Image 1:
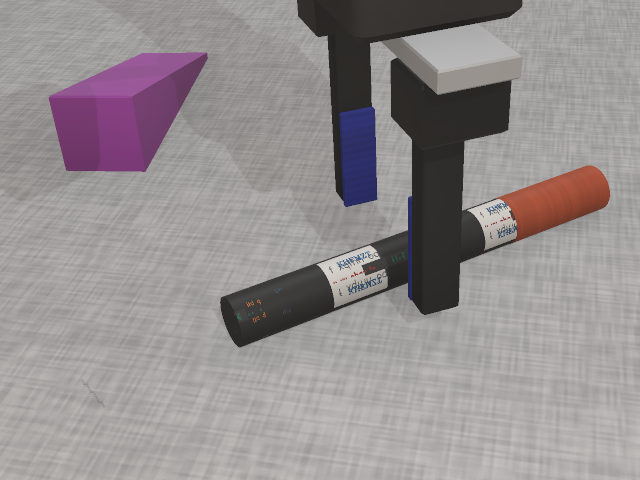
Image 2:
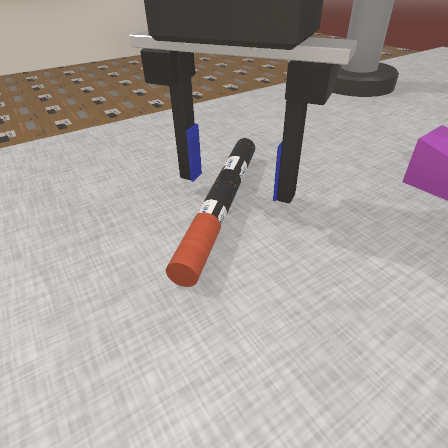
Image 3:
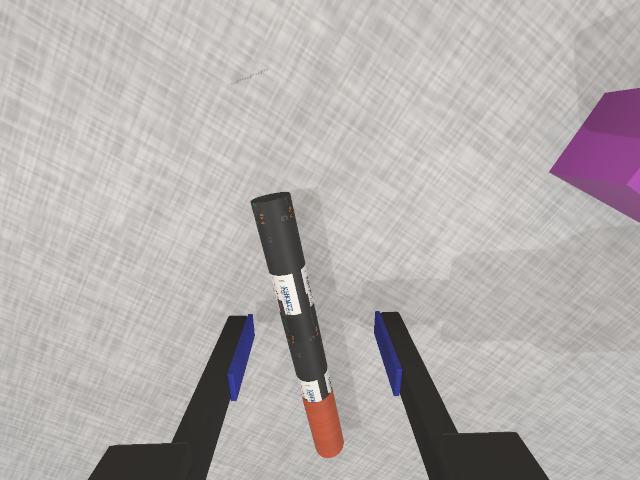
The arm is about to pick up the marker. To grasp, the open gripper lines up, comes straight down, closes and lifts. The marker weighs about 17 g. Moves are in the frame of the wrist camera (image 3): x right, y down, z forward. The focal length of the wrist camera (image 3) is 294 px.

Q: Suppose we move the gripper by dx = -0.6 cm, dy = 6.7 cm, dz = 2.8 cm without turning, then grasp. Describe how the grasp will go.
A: It's held firmly, and lifts cleanly.

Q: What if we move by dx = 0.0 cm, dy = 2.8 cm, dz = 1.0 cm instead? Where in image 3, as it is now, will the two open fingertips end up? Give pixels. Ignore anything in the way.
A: (258, 377) and (370, 374)

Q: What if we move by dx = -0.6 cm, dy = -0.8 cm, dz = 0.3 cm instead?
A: (242, 306) and (360, 303)

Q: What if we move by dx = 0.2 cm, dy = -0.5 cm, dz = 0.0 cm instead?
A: (257, 314) and (377, 311)
